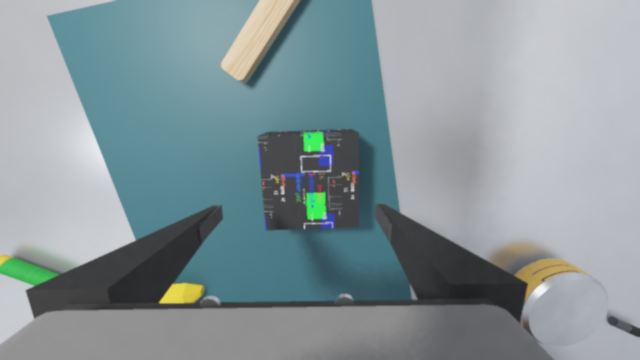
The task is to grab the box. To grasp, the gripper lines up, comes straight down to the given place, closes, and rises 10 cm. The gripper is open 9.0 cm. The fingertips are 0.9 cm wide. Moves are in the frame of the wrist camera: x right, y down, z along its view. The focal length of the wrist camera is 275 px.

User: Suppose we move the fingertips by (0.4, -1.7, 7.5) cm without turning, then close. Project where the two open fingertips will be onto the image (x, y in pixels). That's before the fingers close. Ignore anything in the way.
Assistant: (258, 181) and (362, 180)

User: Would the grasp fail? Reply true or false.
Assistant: false

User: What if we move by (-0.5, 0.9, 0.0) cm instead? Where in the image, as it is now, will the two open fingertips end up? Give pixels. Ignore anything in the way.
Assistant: (213, 226) and (366, 225)

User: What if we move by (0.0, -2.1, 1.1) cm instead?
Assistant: (228, 176) and (371, 175)

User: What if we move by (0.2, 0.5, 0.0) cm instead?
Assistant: (226, 220) and (379, 218)

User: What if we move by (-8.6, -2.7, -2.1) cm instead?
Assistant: (41, 164) and (217, 163)

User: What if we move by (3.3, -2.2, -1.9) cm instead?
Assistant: (273, 174) and (445, 173)

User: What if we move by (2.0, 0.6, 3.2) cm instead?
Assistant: (267, 215) and (394, 214)

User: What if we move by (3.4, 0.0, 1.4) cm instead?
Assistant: (283, 209) and (423, 208)

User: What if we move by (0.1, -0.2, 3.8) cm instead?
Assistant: (242, 202) and (365, 201)
